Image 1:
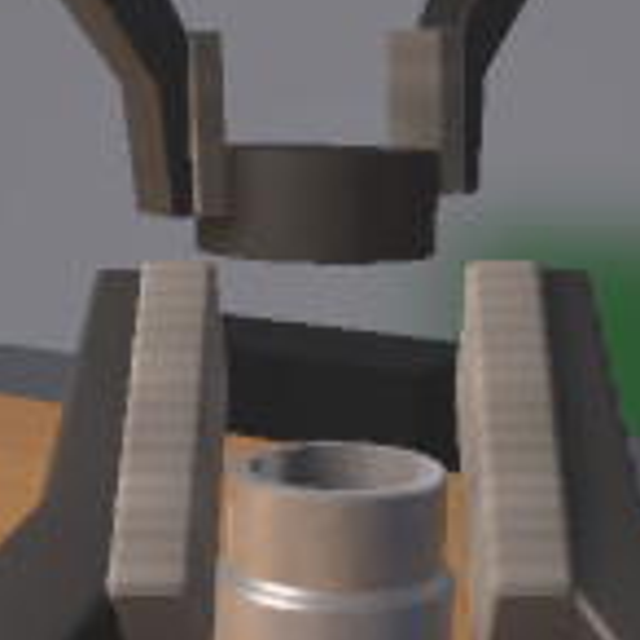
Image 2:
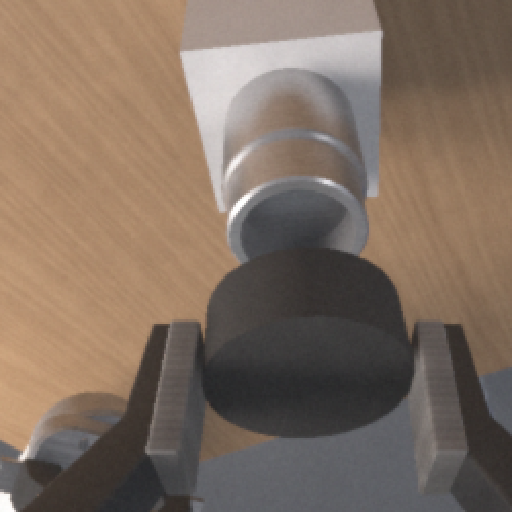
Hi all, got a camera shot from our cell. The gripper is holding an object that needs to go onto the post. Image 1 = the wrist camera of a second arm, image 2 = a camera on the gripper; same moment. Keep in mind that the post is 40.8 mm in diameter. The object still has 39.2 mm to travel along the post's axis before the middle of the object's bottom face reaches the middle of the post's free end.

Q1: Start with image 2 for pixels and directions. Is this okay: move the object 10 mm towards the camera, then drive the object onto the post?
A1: Not yet. That move goes the wrong way. Shift the object 10 mm away from the camera. Then guide it straight on.
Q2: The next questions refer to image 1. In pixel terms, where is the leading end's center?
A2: (315, 250)
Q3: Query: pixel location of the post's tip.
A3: (339, 466)
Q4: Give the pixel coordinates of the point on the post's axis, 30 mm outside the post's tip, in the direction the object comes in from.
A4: (343, 306)
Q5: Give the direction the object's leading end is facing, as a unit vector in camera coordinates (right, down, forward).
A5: [-0.03, 0.99, 0.15]
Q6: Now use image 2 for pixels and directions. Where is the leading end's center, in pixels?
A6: (304, 318)
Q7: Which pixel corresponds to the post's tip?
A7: (298, 237)
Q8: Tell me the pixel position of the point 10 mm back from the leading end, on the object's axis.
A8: (306, 352)
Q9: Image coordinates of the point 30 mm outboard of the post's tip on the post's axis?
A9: (304, 316)
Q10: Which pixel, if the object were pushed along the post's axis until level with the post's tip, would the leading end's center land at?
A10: (296, 210)
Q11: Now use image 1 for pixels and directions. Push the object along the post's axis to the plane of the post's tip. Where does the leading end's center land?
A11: (310, 455)
